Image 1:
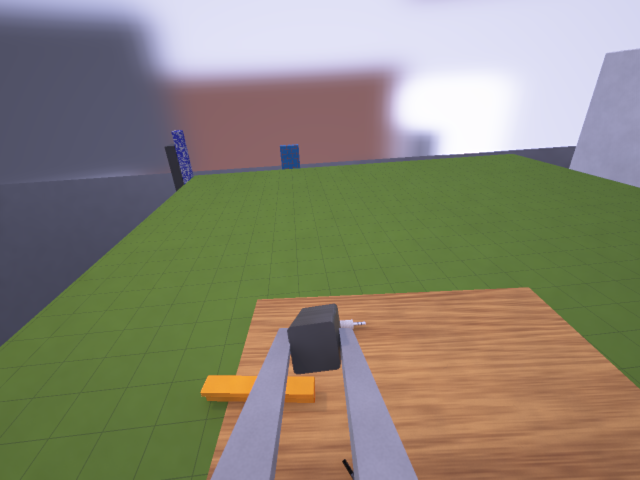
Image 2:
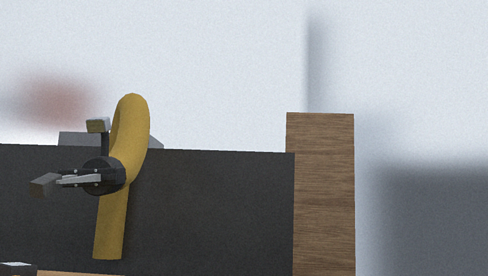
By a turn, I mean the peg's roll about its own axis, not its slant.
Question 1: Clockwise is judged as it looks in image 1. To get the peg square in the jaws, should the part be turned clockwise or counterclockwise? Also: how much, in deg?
10° clockwise
